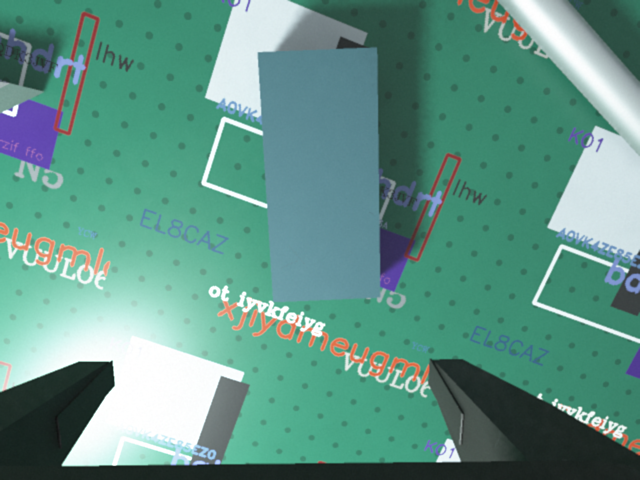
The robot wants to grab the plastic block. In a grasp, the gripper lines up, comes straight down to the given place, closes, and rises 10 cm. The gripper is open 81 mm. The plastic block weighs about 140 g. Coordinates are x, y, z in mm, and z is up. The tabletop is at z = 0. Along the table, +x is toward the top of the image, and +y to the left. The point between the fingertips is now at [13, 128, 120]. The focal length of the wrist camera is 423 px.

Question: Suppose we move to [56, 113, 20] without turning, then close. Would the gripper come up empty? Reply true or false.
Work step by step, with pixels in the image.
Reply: Open fingertips: [235, 182] and [406, 182]
Their height above the table: 20 mm
Way in: clear.
The fingers overlap it by 6 mm from their tips.
Width at the pads: 51 mm
Once gripped, the pads press on it head-on.
Weight: about 140 g
Center of mass: [321, 180], 1 mm horizontally from the middle of where it's gripped
The pads can hold that.
Answer: false

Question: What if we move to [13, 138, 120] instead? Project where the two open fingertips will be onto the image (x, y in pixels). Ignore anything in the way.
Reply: [75, 372] and [388, 370]

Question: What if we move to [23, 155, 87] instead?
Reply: [76, 296] and [322, 296]

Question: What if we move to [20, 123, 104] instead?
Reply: [154, 325] and [430, 324]

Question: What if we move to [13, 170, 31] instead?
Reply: [111, 277] and [286, 276]

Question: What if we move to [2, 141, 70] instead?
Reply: [144, 333] and [358, 332]

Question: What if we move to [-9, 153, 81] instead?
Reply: [99, 375] and [326, 374]

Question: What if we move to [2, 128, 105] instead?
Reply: [142, 382] and [412, 381]

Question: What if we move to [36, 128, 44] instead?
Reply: [191, 233] and [382, 233]
